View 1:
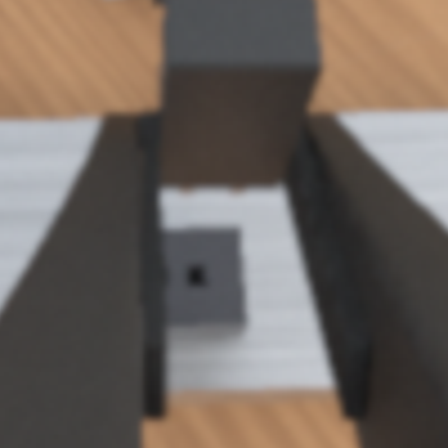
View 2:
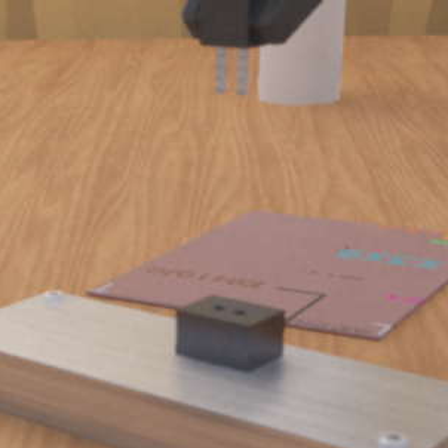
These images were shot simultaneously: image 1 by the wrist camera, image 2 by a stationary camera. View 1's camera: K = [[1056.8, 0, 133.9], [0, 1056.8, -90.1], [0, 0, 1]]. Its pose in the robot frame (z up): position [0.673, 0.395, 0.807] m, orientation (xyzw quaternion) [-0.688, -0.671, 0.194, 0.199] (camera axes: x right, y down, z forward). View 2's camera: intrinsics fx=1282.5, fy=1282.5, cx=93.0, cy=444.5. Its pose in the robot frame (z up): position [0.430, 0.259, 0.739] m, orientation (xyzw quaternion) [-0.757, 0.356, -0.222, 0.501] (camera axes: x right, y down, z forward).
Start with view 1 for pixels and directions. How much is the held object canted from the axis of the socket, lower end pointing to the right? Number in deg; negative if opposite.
0
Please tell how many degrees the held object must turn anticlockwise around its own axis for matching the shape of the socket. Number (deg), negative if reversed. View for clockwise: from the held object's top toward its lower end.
1
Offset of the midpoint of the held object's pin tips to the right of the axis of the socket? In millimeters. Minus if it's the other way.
1.8
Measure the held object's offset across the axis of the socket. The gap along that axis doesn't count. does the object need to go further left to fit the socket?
yes
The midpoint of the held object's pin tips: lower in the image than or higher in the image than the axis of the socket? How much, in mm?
Lower, 1.4 mm
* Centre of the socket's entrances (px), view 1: [177, 275]
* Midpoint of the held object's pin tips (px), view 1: [211, 188]
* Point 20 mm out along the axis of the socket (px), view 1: [183, 235]
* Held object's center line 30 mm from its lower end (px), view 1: [234, 66]
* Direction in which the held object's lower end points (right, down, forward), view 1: [0.00, 0.53, 0.85]
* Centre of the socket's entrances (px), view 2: [230, 309]
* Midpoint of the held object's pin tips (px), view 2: [231, 94]
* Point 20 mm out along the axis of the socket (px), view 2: [232, 212]
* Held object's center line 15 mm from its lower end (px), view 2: [233, 12]
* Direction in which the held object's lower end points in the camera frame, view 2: [0.02, 0.92, 0.40]
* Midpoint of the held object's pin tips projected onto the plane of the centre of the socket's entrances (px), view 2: [227, 306]
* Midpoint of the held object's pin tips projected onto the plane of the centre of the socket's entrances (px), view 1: [191, 286]
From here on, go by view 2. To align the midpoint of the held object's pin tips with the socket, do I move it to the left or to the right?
Right
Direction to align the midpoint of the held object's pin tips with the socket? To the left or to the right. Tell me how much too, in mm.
Right, 0.6 mm
